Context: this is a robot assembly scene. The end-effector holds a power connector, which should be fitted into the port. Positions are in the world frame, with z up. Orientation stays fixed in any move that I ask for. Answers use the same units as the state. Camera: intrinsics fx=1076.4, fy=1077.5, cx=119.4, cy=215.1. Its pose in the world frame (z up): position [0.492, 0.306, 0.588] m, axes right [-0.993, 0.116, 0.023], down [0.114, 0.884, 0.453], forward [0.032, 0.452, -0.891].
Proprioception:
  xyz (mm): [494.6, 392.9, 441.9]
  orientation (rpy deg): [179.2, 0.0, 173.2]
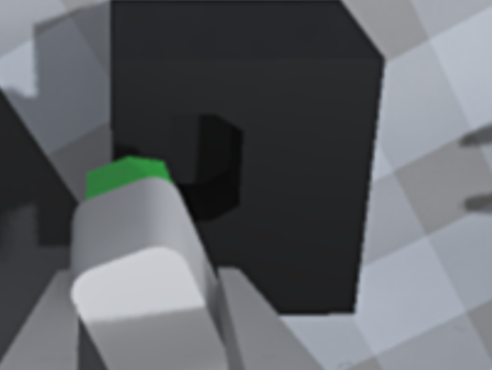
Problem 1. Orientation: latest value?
[179.2, 0.0, 173.2]
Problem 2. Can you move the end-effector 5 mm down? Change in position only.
[0.0, 0.0, -5.0]
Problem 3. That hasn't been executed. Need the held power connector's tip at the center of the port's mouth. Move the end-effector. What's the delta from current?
[-12.1, -1.8, -10.1]
